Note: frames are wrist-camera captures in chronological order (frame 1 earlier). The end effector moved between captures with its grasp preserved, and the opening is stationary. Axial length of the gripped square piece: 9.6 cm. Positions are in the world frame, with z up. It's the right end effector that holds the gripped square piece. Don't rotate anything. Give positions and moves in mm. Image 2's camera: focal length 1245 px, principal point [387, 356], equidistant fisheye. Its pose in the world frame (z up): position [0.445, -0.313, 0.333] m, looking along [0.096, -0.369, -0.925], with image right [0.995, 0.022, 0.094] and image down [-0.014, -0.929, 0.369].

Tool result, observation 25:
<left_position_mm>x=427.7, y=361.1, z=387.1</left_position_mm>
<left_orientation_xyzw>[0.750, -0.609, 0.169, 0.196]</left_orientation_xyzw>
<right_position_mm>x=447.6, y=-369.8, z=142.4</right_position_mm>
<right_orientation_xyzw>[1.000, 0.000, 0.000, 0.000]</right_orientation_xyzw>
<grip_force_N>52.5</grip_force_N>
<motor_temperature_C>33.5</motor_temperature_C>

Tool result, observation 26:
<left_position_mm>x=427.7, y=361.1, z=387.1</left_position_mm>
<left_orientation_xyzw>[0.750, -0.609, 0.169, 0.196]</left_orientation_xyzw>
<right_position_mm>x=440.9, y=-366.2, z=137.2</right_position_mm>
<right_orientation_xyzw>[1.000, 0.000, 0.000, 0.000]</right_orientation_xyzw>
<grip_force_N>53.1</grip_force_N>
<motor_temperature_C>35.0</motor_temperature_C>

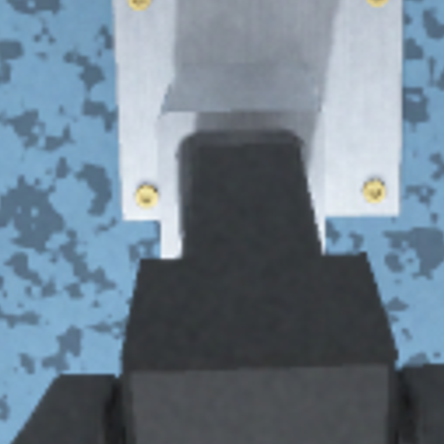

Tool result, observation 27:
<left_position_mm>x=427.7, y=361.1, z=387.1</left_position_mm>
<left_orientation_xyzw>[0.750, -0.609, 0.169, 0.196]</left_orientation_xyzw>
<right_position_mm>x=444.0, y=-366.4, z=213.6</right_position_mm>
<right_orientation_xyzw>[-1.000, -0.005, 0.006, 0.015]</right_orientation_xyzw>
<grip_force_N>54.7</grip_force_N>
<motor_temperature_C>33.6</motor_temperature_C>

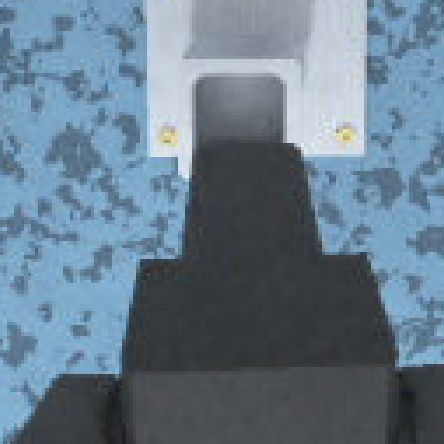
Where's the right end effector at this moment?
x=444.0, y=-366.4, z=213.6

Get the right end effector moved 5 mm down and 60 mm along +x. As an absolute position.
x=504.0, y=-366.4, z=208.6
